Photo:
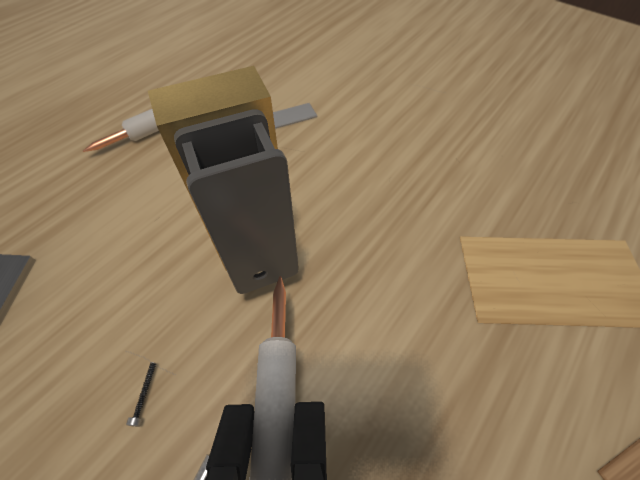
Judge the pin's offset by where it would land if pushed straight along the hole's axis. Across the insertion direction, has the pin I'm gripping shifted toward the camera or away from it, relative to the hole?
It has shifted toward the camera.
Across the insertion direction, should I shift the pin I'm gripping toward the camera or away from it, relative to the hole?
I should shift it away from the camera.
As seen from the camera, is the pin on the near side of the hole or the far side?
near
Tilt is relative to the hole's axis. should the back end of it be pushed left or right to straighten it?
right
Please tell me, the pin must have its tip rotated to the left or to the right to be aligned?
To the left.
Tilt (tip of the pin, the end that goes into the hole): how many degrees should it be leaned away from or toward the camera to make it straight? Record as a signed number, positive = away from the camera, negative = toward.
-4°
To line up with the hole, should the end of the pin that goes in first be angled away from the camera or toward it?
toward
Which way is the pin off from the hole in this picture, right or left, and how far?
Right, 8.0 mm
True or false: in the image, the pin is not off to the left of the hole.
True
